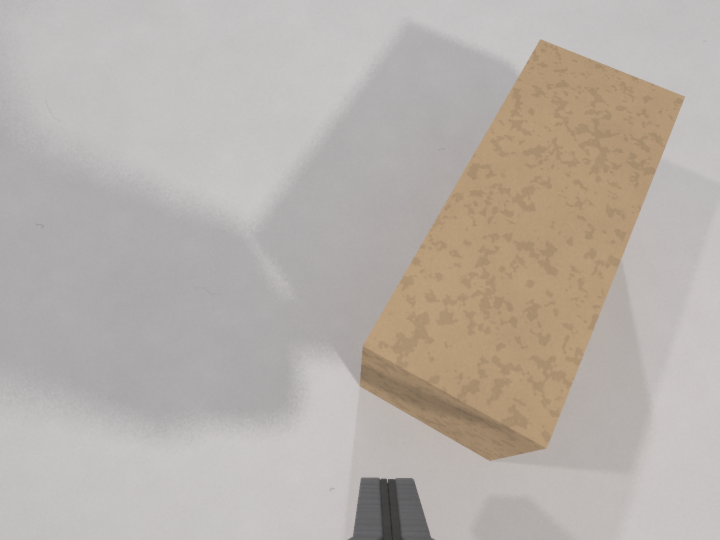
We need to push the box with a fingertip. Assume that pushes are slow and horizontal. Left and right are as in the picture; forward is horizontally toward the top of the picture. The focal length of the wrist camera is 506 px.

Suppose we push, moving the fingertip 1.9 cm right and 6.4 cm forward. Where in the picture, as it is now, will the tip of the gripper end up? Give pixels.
[438, 294]

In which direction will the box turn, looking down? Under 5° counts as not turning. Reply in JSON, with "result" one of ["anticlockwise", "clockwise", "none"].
{"result": "clockwise"}

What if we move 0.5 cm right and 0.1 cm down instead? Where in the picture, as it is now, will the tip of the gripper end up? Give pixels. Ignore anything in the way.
[403, 502]

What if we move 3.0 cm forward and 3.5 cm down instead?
[379, 412]
